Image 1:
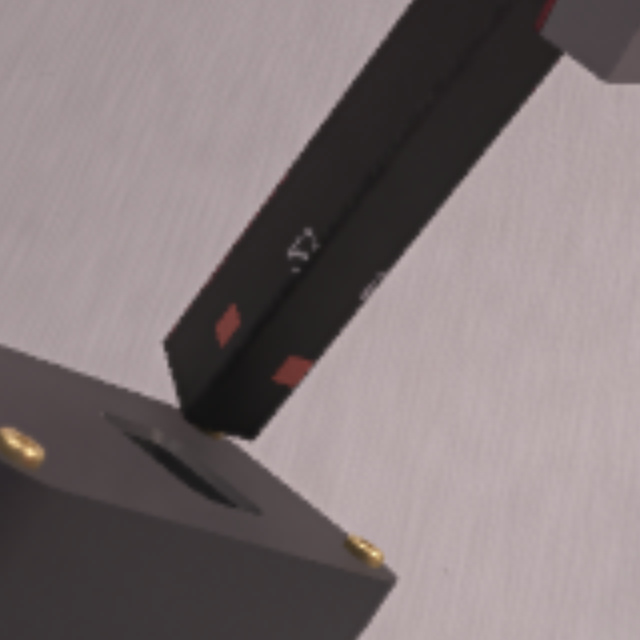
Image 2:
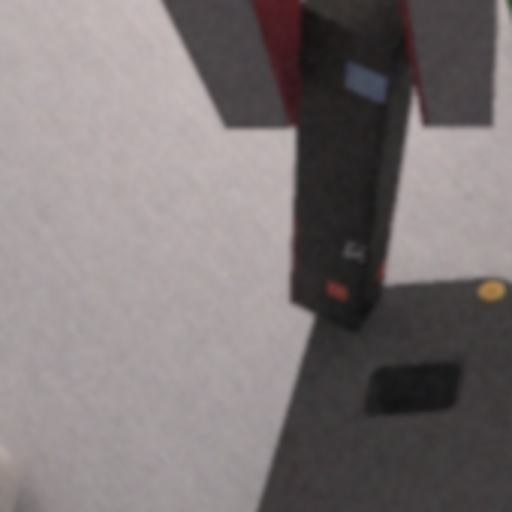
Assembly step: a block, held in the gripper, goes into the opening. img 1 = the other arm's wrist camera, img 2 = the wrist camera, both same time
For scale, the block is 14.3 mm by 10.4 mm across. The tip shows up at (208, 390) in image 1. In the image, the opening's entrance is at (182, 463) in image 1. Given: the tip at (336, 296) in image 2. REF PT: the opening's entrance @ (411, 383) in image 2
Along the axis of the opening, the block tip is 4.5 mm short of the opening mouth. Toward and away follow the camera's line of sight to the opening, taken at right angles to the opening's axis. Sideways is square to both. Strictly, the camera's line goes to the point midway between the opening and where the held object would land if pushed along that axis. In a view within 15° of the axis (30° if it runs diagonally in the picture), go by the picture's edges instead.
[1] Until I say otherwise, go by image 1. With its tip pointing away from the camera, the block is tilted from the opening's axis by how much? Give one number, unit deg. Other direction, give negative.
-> 24
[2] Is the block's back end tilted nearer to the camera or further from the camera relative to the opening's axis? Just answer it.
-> Nearer
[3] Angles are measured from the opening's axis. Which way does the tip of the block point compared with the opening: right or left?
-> Left
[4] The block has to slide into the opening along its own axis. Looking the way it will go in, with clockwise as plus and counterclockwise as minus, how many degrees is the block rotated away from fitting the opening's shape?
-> +21°
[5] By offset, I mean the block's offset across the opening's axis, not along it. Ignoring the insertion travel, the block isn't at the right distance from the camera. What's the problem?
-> It's too far from the camera.
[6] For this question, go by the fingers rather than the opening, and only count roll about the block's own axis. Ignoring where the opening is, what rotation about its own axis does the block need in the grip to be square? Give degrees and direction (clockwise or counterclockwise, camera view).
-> 23° counterclockwise
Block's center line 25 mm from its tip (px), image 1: (326, 236)
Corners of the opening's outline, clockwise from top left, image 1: (104, 414), (166, 435), (261, 512), (200, 494)
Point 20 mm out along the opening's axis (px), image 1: (284, 303)
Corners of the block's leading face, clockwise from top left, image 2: (315, 259), (385, 292), (356, 335), (285, 301)
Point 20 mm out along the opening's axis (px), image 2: (389, 294)
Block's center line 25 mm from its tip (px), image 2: (343, 219)
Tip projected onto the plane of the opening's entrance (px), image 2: (341, 315)
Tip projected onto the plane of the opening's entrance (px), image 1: (188, 422)
